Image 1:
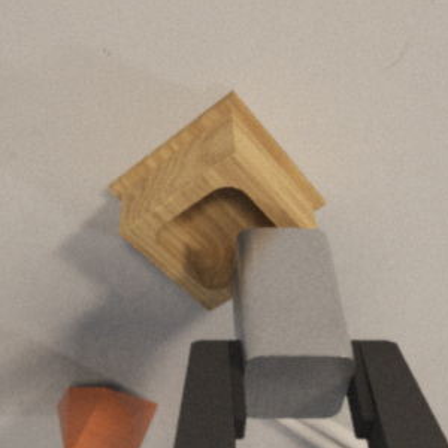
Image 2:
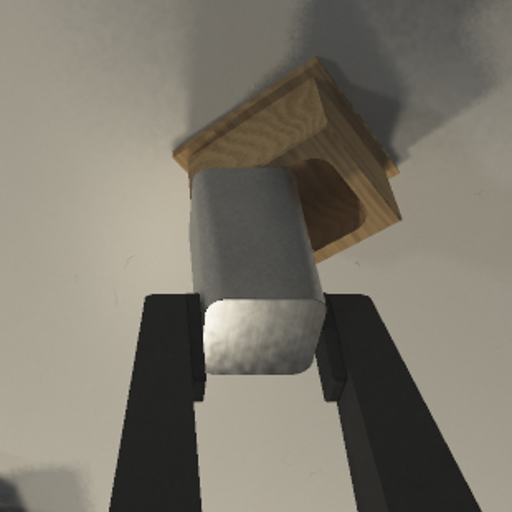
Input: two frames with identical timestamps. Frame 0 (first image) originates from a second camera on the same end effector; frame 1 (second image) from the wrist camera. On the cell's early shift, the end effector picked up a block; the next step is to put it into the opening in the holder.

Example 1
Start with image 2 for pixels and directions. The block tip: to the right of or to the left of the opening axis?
Left
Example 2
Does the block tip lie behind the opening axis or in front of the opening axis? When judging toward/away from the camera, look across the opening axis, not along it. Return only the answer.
In front
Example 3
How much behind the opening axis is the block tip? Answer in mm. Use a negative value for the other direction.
-6
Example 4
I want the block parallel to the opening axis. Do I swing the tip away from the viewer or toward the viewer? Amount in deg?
1° toward
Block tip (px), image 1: [278, 262]
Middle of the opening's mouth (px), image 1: [221, 241]
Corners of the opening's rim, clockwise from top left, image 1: [145, 237], [231, 177], [295, 246], [212, 296]
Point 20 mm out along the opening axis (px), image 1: [225, 317]
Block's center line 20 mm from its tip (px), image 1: [288, 341]
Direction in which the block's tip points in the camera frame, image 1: [0.00, -0.76, 0.65]
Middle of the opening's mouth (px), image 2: [298, 214]
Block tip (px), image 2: [240, 207]
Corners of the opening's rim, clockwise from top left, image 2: [218, 209], [319, 149], [376, 219], [279, 270]
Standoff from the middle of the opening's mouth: 2 mm
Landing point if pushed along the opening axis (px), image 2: [238, 200]
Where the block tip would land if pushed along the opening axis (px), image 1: [277, 255]
